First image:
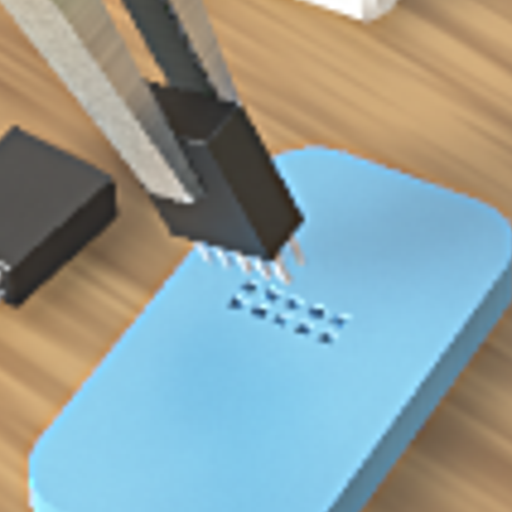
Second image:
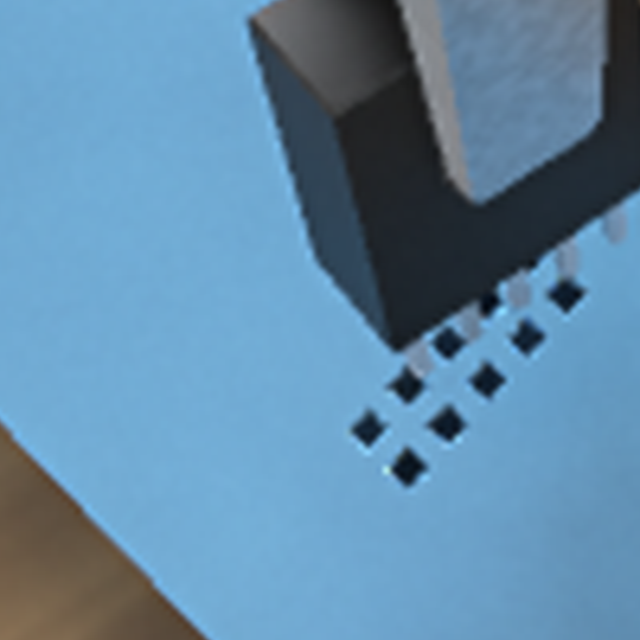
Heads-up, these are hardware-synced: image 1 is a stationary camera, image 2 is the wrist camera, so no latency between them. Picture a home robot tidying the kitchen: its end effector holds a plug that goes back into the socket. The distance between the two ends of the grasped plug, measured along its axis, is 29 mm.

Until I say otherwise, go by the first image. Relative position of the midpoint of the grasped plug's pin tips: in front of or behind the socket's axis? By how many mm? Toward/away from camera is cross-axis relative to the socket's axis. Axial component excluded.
Behind, 3.1 mm

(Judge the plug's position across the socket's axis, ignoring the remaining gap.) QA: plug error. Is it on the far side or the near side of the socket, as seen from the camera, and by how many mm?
Far side, 3.1 mm

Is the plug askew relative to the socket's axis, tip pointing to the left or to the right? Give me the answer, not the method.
Right

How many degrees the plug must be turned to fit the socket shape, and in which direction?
7° counterclockwise
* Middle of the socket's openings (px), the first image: [288, 311]
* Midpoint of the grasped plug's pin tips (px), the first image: [256, 261]
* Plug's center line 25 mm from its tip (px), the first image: [184, 133]
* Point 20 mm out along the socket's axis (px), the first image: [281, 206]
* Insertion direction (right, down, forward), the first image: [0.05, 0.73, 0.68]
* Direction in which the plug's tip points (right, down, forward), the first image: [0.38, 0.70, 0.61]
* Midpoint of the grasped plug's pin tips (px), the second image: [502, 281]
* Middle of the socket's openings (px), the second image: [467, 362]
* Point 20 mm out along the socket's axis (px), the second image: [379, 285]
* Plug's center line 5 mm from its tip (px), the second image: [493, 234]
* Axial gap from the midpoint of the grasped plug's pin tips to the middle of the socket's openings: 6.9 mm
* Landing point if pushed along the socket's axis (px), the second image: [528, 308]
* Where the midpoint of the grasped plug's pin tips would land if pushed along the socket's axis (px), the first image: [259, 297]

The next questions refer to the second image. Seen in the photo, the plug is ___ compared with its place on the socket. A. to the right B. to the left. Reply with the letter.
A

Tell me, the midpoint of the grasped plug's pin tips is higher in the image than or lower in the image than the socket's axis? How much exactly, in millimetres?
Higher, 3.2 mm

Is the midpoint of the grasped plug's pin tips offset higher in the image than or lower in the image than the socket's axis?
Higher
